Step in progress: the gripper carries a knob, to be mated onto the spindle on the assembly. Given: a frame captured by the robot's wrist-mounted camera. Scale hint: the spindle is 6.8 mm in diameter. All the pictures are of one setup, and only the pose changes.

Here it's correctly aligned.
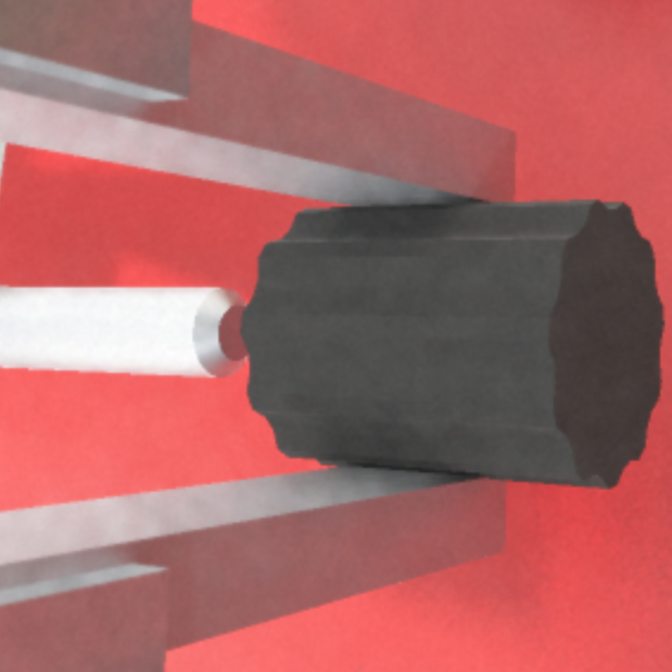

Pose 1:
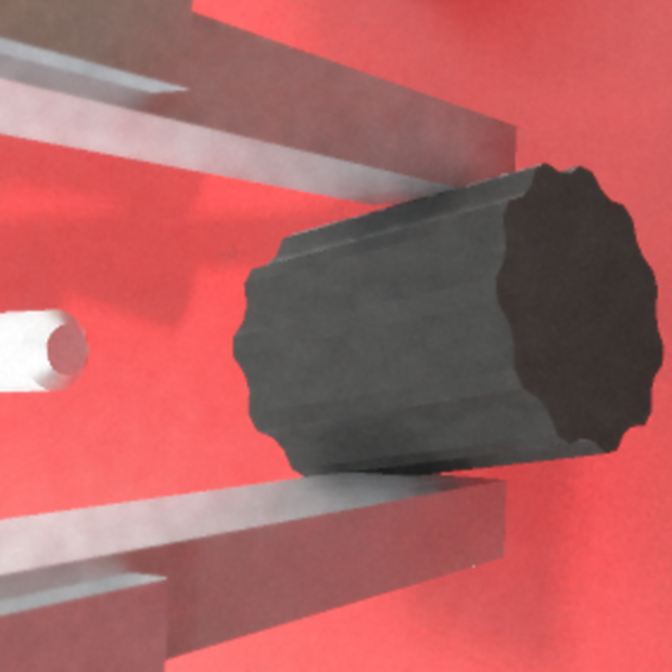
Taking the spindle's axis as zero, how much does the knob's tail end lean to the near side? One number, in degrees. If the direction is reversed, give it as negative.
6
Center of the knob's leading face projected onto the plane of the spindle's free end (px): (74, 363)

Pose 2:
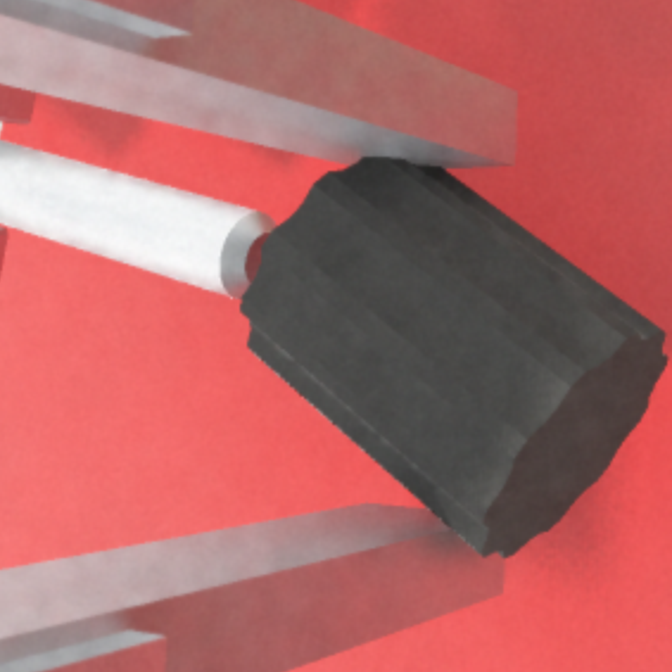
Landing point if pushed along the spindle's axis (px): (268, 234)
